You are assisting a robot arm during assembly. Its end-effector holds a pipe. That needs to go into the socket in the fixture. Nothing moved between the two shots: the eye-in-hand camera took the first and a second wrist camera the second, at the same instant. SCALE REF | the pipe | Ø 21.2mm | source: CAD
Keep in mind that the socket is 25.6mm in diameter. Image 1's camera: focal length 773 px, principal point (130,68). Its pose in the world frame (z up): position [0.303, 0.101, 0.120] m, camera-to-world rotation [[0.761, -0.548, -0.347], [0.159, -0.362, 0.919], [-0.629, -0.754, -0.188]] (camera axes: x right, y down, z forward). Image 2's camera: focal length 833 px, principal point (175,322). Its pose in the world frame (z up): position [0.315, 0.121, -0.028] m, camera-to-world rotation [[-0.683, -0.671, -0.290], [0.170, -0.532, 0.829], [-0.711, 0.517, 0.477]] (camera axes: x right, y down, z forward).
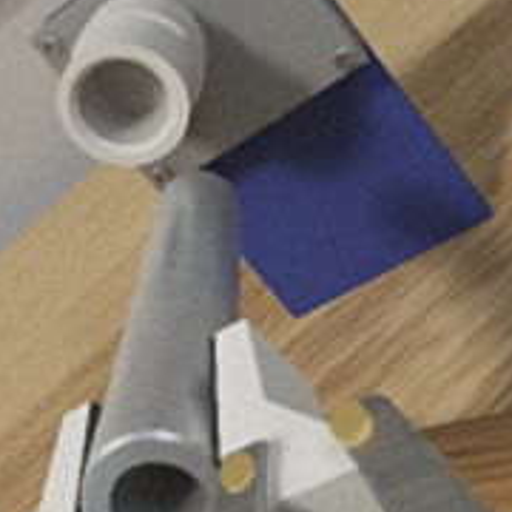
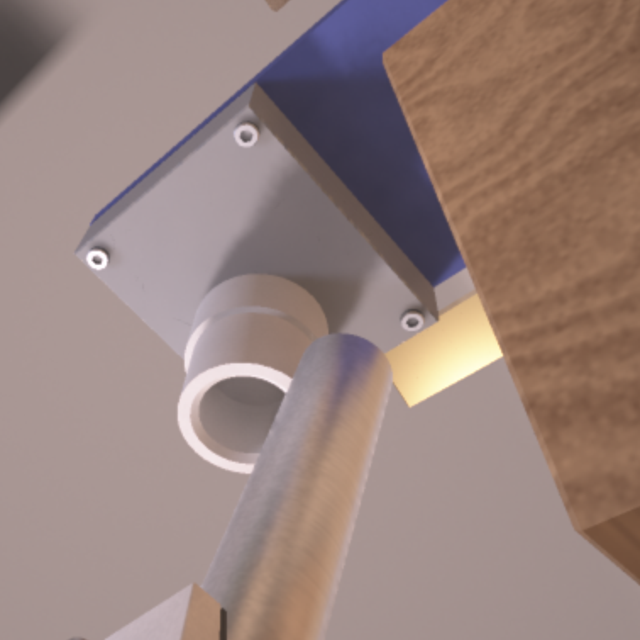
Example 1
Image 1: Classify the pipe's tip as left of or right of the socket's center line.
Right
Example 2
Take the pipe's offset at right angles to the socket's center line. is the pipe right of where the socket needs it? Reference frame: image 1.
yes
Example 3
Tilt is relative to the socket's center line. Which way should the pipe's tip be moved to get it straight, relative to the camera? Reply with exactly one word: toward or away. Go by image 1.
toward
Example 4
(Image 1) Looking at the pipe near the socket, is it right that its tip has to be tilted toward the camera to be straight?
Yes
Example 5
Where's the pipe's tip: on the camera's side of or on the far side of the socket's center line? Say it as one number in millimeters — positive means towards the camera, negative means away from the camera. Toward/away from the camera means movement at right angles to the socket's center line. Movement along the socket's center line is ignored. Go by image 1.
-19.0
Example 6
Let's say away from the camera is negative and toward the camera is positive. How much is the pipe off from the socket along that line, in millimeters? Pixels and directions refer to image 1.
-19.0 mm
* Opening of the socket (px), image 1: (122,106)
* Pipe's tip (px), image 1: (199,208)
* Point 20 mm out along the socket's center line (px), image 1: (108,139)
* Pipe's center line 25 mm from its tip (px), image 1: (194,245)
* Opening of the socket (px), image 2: (246,420)
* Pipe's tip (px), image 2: (345,372)
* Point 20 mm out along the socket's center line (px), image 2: (238,473)
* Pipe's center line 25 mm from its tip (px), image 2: (322,439)
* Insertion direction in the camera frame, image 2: [0.17, -0.53, 0.83]
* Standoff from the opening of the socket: 8.5 mm
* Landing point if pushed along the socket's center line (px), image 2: (345,352)
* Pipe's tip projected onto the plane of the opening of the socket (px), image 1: (202,191)
